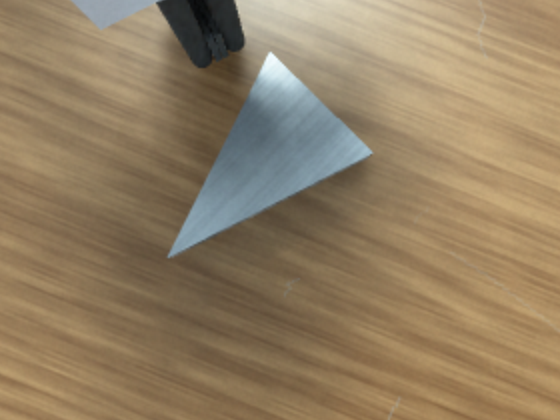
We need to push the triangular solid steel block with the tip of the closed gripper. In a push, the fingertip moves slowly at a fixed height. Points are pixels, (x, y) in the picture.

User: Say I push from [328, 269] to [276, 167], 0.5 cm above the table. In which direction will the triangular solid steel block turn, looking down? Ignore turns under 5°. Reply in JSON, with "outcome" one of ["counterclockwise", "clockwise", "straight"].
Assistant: {"outcome": "straight"}
